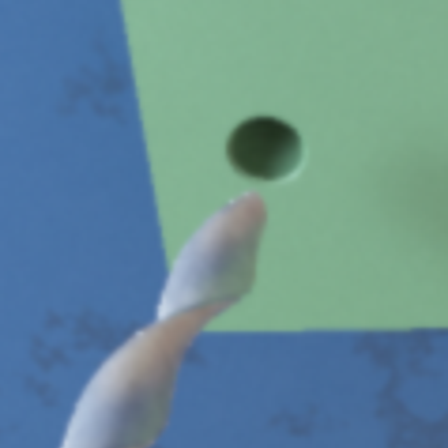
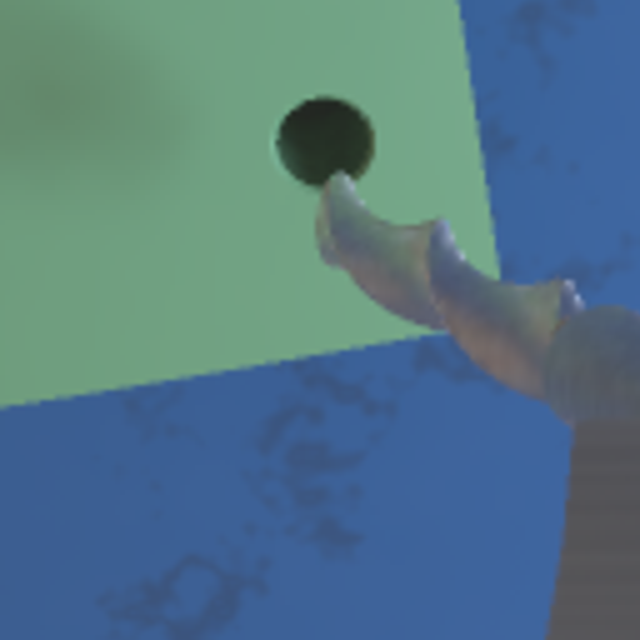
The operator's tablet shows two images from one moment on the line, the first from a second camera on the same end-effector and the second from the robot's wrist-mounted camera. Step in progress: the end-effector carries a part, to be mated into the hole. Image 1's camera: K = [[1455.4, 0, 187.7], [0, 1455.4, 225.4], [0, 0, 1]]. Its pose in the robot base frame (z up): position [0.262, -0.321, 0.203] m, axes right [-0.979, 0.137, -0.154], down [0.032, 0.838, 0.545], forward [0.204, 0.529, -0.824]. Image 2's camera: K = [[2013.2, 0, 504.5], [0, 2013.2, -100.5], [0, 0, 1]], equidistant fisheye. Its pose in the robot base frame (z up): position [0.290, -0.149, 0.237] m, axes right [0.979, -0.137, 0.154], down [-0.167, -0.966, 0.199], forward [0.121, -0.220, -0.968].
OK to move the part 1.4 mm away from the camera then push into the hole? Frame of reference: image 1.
Not yet. Swing the part's back end 15° right and 10° towards the camera, pivoting on its leading end. Then make that move, and slide it straight in.
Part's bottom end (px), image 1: (250, 219)
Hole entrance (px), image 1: (266, 150)
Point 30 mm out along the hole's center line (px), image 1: (240, 273)
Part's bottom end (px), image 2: (336, 219)
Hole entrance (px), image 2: (323, 144)
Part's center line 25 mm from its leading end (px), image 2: (434, 275)
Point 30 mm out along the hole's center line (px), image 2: (344, 243)
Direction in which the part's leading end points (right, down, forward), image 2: [-0.42, -0.05, 0.90]
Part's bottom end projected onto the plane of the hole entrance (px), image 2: (323, 156)
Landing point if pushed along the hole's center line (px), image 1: (267, 142)
